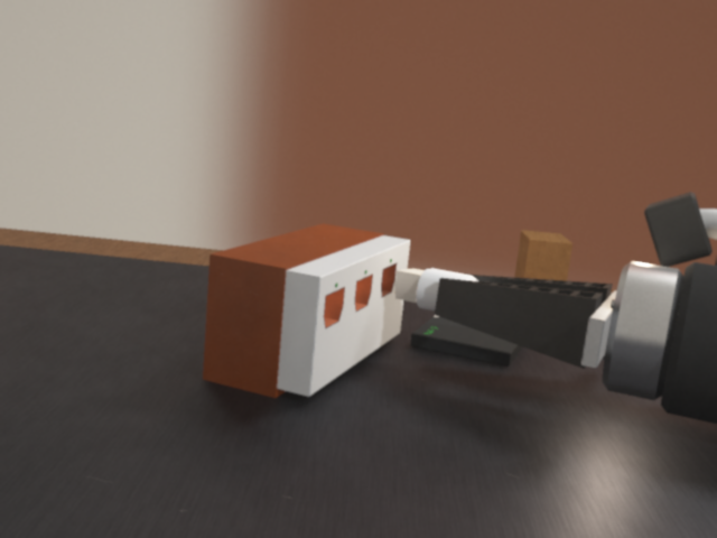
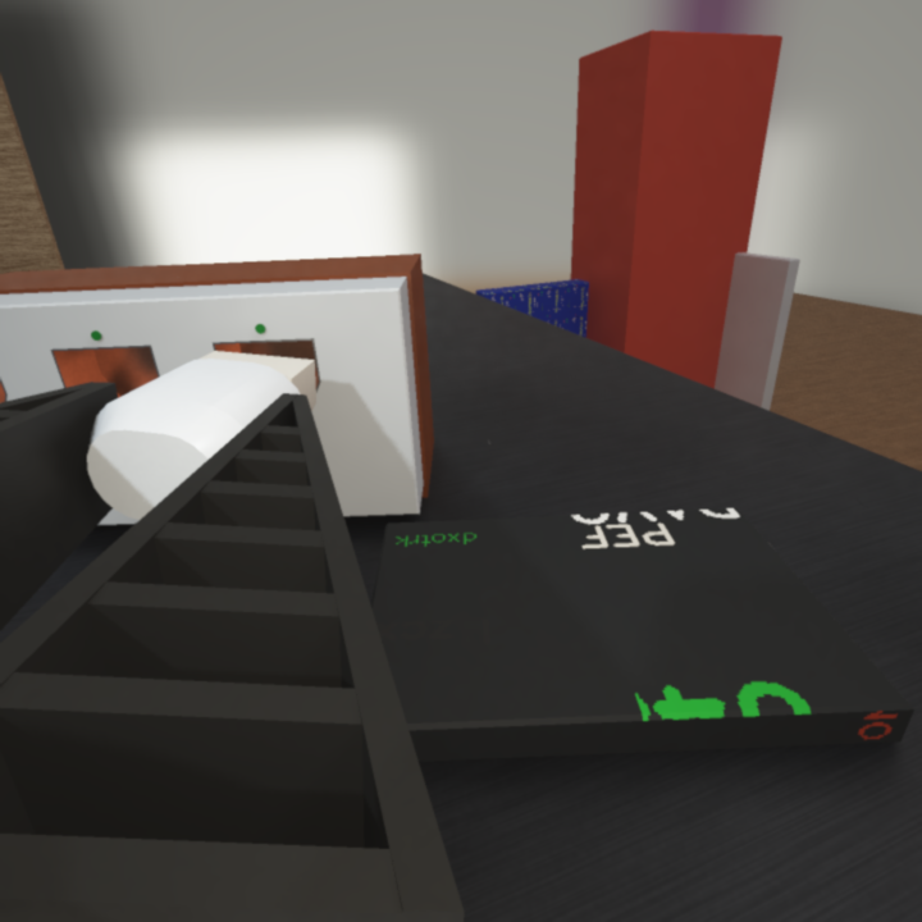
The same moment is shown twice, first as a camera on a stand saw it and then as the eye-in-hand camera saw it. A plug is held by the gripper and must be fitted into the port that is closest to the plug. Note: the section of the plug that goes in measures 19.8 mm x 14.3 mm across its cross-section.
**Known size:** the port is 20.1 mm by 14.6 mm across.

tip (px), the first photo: x=403, y=283
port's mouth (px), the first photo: x=388, y=280
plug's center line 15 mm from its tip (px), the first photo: x=430, y=288
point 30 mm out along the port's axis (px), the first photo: x=445, y=291
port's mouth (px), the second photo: x=270, y=376
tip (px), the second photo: x=267, y=390
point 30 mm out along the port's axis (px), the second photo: x=214, y=432
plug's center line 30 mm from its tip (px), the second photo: x=187, y=452
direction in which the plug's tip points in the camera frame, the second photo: [0.10, -0.42, 0.90]
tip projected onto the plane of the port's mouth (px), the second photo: x=278, y=379
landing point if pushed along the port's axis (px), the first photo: x=389, y=280

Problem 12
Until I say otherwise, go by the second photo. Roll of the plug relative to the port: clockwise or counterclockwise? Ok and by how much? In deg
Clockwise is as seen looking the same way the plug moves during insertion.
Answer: clockwise, 6 deg

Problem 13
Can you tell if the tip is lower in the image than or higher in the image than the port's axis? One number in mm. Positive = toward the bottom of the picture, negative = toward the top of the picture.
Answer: +1

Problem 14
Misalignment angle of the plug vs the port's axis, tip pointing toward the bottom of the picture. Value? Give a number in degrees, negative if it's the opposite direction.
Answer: +1

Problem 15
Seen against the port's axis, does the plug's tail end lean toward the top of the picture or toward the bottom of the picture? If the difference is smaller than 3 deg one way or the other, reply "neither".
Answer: neither

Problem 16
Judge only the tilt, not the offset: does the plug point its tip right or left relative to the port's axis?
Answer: right

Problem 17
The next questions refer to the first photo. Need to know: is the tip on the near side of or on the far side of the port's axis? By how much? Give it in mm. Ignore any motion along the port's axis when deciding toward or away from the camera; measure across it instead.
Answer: far side, 2 mm

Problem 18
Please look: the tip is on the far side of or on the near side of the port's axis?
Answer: far side

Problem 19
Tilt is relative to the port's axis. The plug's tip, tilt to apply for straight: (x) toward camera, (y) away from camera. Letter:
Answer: x

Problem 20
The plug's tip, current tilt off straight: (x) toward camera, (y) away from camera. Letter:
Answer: y
